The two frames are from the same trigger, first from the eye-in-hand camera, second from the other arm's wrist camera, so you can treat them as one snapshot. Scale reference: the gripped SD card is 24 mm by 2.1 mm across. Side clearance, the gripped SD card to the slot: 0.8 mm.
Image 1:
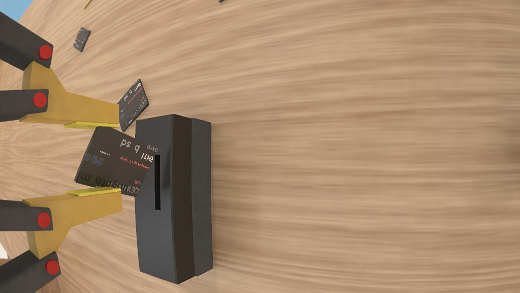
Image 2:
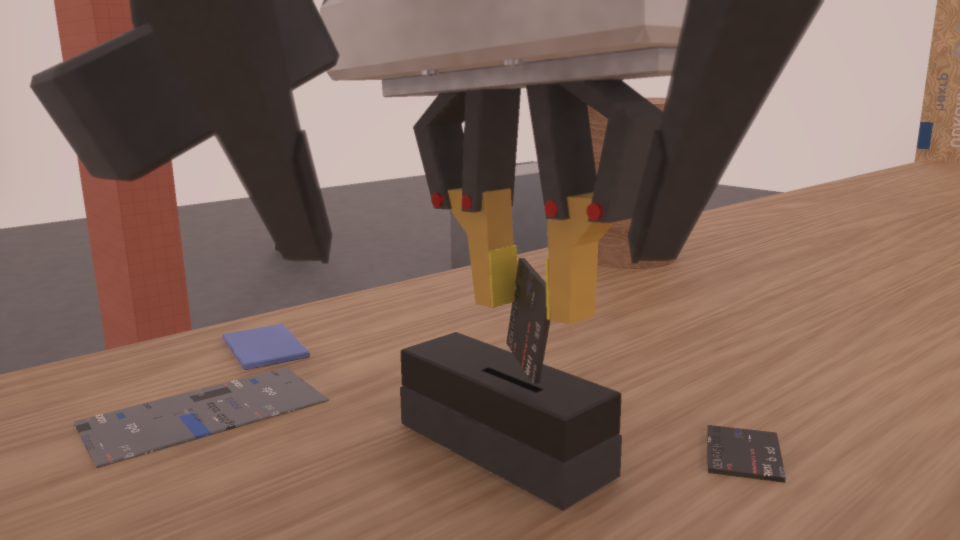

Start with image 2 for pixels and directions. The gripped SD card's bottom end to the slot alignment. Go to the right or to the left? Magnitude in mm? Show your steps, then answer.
Leading end at [522, 362], slot at [511, 379]
Gap along the axis ≈ 7.1 mm
Pushed straight in, it lands at [522, 383]
Its miss has a component of 10.6 px to the right
Scale that way ≈ 3.06 px/mm
Offset = 10.6 / 3.06 = 3.5 mm
Answer: 3.5 mm left

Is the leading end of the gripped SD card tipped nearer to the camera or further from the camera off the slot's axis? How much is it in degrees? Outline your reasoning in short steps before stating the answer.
If it were straight, the gripped SD card would be seen about 68° from end-on
It's seen about 58° from end-on
Its back end leans 68 - 58 = 10° nearer to the camera, so its leading end points further from the camera
Answer: 10° further

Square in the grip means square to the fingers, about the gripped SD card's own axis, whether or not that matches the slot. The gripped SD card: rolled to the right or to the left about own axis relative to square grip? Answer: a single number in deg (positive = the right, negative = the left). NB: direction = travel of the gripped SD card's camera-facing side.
-24

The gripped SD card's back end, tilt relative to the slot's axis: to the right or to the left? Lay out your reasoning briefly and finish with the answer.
Leading end at [522, 362]
30 mm back along its center line: [535, 280]
If it were straight, that would be at [522, 273]
The difference has a component of 12.6 px to the right
At about 3.24 px/mm, that's 12.6 / 3.24 = 3.9 mm
Its back end leans asin(3.9 / 30) = 7° that way, so its leading end points to the left
Answer: Right

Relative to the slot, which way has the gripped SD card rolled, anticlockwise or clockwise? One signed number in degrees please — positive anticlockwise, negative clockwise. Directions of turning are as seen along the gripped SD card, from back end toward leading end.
-24

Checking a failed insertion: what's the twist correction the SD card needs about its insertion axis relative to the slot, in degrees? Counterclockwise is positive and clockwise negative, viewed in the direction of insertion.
24°

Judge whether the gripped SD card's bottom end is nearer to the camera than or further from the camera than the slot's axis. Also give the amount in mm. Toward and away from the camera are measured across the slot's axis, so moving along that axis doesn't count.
3.0 mm nearer
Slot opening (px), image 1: [157, 182]
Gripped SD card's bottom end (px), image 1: [145, 172]
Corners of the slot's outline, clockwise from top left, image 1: [154, 154], [160, 154], [160, 210], [155, 209]
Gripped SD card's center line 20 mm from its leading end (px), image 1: [110, 160]
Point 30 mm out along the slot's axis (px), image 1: [103, 183]
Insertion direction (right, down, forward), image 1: [0.41, 0.08, 0.91]
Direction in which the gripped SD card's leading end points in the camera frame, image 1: [0.37, 0.29, 0.88]
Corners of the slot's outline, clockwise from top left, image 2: [480, 370], [488, 367], [544, 389], [536, 392]
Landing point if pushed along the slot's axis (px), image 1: [156, 172]
